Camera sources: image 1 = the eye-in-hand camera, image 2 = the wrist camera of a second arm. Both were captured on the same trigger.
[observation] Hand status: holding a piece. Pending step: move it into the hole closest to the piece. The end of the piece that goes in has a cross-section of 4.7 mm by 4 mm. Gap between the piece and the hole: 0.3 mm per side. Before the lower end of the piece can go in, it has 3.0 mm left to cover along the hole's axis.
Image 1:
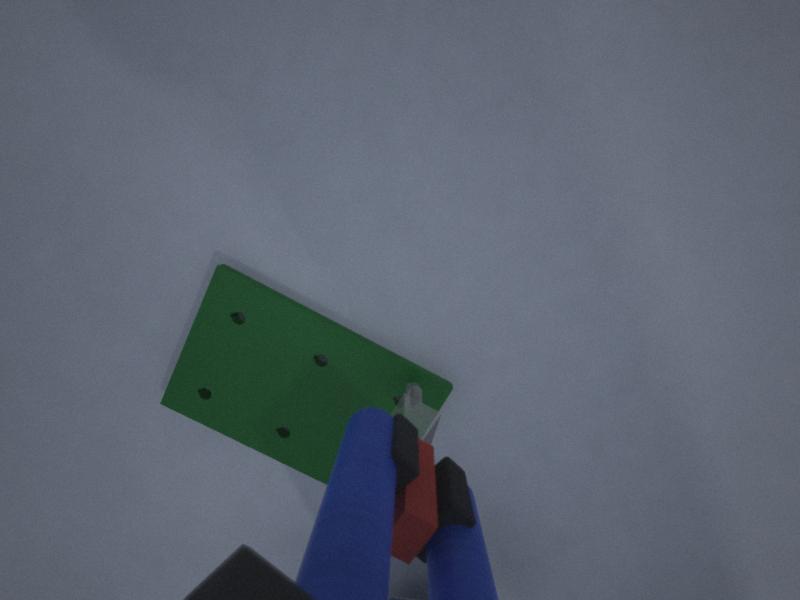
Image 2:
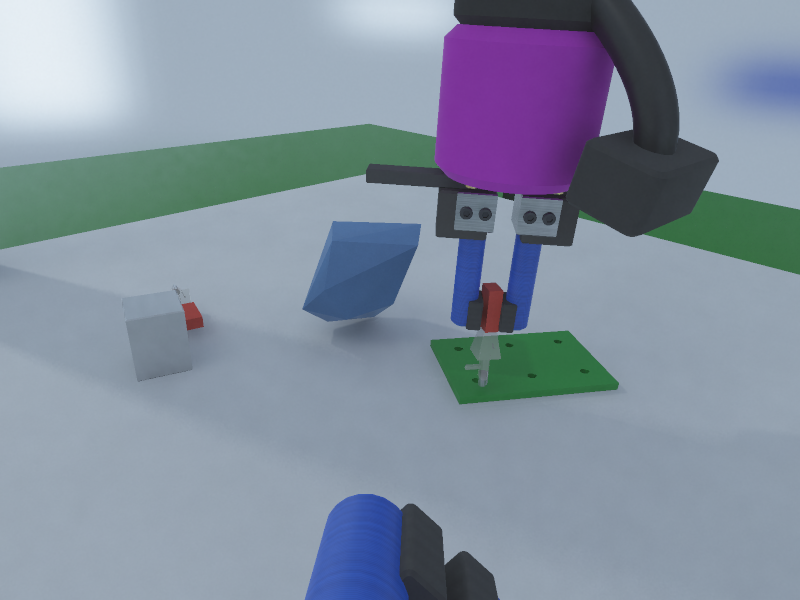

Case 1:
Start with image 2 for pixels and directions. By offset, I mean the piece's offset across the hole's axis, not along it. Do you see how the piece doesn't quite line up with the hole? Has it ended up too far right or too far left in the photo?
It's ended up too far right.

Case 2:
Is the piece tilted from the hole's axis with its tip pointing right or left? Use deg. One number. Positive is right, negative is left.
+1

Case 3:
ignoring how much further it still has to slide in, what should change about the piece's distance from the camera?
make it farther

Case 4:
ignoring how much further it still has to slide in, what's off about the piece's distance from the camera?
it's too close

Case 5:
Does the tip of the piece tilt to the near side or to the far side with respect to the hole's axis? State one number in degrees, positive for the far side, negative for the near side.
-2

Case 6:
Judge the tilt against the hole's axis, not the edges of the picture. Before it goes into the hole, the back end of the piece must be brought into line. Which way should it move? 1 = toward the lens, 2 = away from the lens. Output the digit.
1
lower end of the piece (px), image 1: (413, 387)
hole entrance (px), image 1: (401, 401)
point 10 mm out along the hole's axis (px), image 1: (399, 417)
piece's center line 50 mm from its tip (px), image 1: (407, 517)
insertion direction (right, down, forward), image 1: [0.04, -0.21, 0.98]
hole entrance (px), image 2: (476, 380)
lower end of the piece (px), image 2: (481, 384)
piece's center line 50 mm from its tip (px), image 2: (491, 295)
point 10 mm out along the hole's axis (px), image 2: (478, 364)
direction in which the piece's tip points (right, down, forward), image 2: [-0.04, 0.91, 0.41]
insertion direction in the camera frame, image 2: [-0.05, 0.89, 0.45]
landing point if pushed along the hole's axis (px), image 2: (481, 389)
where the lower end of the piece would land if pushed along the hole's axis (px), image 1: (413, 383)
